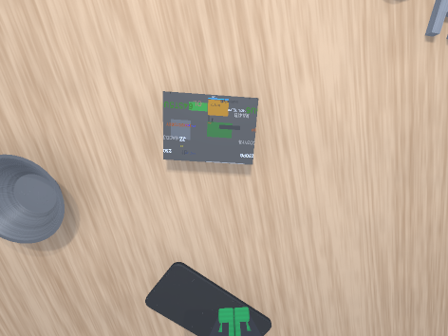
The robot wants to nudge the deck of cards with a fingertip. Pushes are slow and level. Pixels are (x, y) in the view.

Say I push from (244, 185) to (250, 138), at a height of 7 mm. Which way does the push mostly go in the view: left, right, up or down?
up

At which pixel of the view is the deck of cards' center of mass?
(210, 129)

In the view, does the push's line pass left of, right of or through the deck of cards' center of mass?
Right of it

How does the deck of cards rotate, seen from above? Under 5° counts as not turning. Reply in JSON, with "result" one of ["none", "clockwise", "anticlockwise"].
{"result": "anticlockwise"}
